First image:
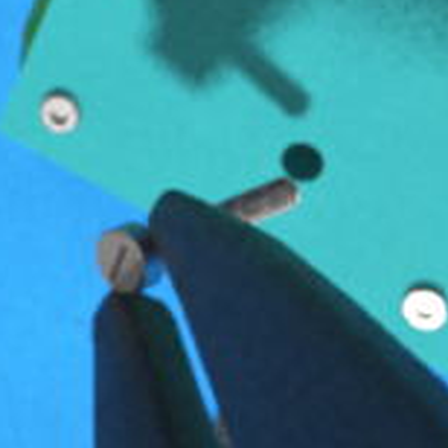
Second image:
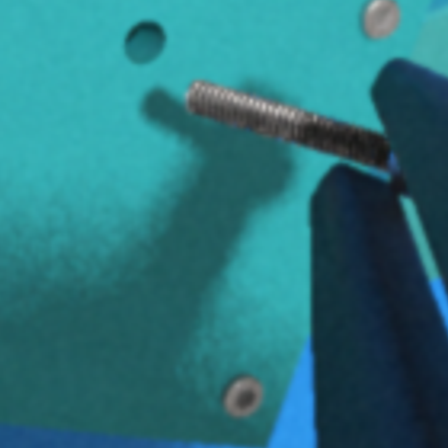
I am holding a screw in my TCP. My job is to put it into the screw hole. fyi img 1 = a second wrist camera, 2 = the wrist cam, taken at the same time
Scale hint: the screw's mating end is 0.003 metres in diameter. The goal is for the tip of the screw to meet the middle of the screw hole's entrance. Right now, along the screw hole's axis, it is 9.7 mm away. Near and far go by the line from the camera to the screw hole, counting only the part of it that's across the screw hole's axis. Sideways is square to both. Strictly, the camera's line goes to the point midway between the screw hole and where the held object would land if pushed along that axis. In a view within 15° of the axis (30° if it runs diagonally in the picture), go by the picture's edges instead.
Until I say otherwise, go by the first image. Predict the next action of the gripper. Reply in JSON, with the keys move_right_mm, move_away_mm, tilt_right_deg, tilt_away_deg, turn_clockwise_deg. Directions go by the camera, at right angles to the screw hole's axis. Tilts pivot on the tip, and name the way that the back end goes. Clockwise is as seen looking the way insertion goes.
{"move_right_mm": -0.1, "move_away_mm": 1.1, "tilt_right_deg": 25, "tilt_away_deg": -11, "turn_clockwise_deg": 0}
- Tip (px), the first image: [287, 191]
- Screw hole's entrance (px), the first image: [302, 162]
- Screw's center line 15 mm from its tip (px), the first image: [176, 238]
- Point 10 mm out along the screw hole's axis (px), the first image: [281, 202]
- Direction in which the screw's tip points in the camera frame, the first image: [0.77, -0.18, 0.61]
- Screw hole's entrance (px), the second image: [144, 42]
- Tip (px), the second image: [194, 95]
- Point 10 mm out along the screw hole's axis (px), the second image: [200, 85]
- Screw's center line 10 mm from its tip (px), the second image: [298, 126]
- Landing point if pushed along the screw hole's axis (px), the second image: [140, 54]
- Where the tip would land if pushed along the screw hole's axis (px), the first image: [307, 153]
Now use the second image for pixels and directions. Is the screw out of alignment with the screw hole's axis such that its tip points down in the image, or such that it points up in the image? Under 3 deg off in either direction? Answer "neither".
Down
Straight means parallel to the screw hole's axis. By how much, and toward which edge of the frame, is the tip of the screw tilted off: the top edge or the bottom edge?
18° toward the bottom edge
